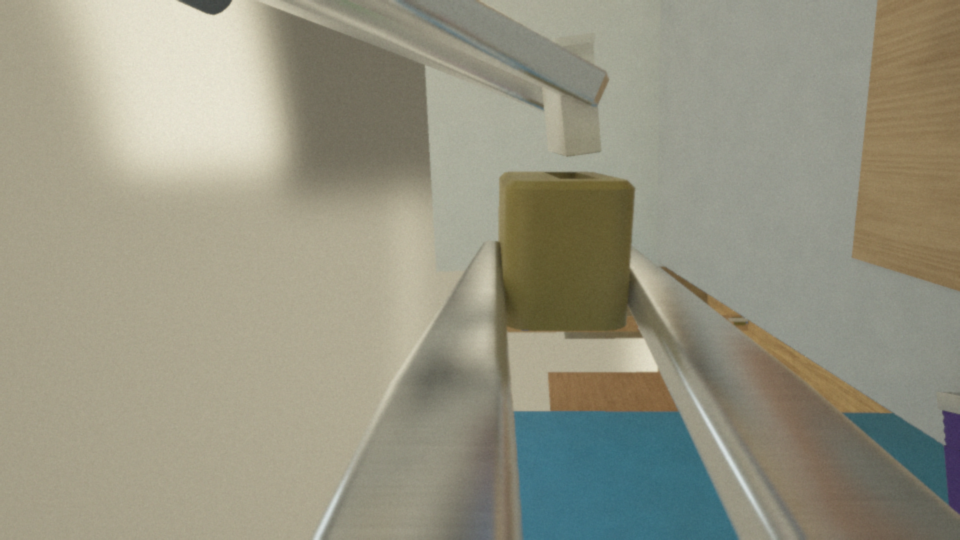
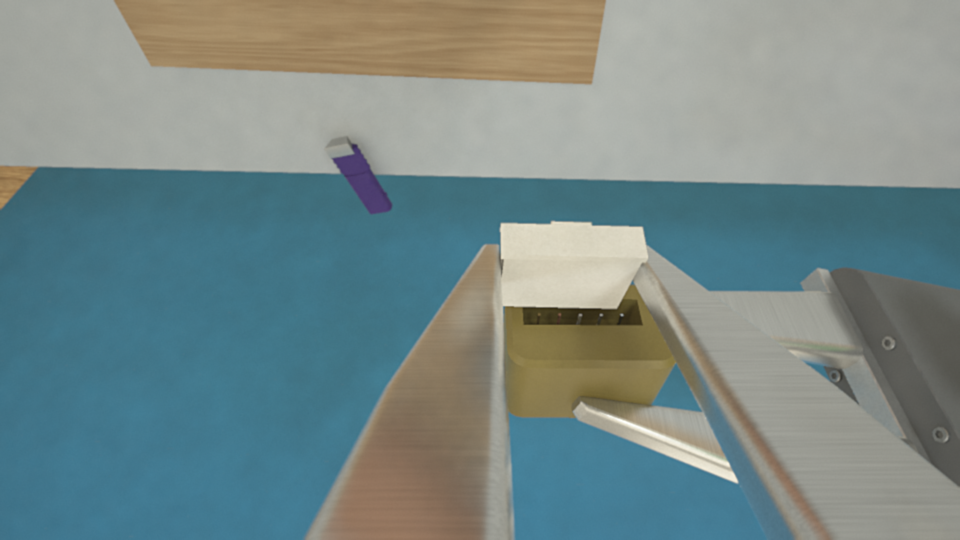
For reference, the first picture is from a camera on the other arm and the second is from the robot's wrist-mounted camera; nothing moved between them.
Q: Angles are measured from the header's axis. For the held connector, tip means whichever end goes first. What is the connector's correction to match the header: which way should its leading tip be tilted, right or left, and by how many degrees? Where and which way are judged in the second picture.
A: Right, 4 degrees

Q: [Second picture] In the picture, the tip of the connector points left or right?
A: left

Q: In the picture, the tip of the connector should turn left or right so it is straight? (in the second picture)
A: right

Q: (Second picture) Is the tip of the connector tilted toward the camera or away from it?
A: away

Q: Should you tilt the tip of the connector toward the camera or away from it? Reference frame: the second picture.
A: toward

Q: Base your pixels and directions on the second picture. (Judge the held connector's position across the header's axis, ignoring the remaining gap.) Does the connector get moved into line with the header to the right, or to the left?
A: right

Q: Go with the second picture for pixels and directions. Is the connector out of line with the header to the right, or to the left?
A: left
